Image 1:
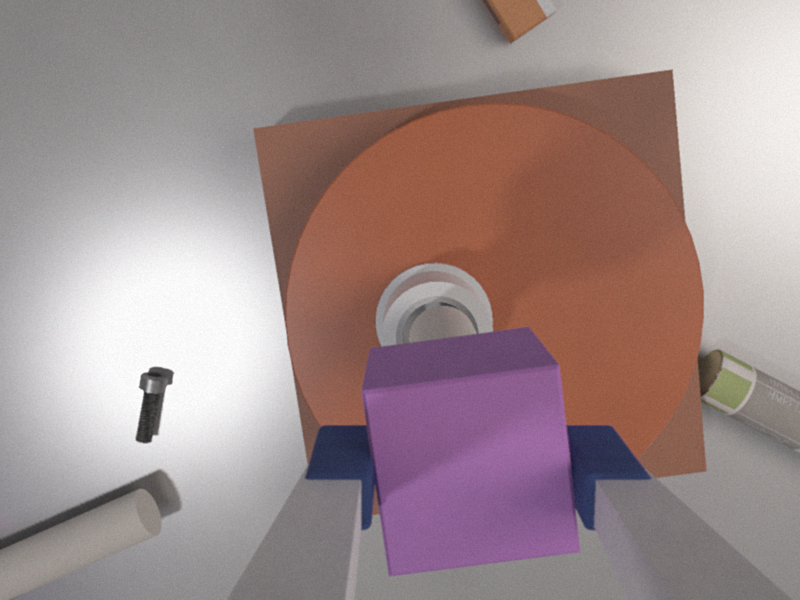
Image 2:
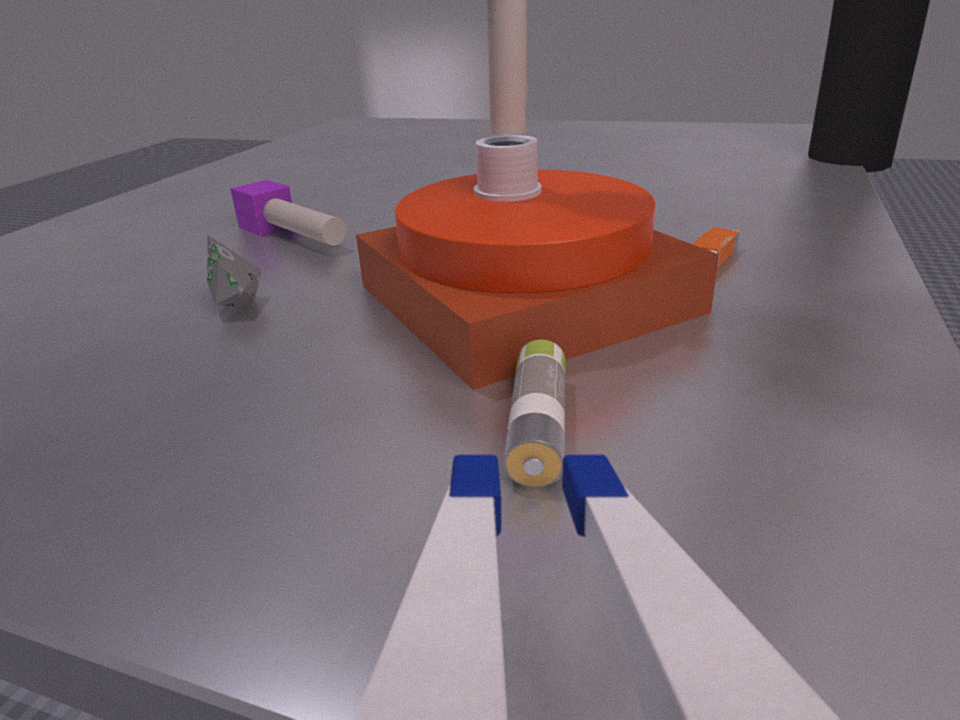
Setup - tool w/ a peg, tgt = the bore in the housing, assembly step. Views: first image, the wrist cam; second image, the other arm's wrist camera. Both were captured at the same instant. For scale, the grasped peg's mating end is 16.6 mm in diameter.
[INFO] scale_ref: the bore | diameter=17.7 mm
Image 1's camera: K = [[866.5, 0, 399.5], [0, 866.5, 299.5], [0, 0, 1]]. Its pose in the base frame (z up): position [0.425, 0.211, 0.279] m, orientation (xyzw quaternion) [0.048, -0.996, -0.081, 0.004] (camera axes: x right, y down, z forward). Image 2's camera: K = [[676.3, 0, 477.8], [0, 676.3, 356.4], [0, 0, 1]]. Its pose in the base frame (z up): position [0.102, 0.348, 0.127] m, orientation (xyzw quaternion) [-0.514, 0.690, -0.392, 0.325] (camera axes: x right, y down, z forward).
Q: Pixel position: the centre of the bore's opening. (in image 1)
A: (437, 337)
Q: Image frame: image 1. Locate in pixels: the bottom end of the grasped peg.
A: (442, 338)
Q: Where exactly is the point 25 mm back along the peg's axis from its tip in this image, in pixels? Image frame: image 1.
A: (447, 359)
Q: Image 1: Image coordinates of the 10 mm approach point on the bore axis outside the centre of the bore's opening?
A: (439, 345)
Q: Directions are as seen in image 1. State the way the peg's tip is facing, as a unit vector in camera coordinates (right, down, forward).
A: [0.01, -0.14, 0.99]
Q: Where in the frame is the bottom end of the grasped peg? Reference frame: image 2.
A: (508, 131)
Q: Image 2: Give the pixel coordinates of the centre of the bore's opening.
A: (506, 141)
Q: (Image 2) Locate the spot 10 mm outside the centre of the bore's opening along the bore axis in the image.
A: (505, 118)
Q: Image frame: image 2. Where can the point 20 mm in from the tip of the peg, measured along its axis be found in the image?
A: (507, 84)
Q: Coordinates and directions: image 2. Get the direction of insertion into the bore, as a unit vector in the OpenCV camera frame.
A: [0.05, 0.88, 0.48]
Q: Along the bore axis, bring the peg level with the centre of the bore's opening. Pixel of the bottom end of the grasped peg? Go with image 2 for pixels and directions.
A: (508, 141)
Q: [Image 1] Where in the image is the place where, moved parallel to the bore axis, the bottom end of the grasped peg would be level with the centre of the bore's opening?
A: (441, 335)
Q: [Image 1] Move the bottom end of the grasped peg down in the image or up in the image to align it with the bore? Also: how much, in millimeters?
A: 0.6 mm down
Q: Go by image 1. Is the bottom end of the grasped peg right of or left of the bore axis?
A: right
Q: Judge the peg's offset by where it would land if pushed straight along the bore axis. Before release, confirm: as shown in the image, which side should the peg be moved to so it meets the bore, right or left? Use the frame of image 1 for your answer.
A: Left
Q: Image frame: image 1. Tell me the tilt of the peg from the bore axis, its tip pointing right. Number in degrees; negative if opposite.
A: 0
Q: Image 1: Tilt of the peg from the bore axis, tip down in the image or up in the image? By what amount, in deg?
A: 1° down
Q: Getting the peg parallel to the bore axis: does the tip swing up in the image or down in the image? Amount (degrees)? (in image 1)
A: 1° up
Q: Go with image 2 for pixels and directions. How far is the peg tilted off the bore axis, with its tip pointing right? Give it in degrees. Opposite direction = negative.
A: -1
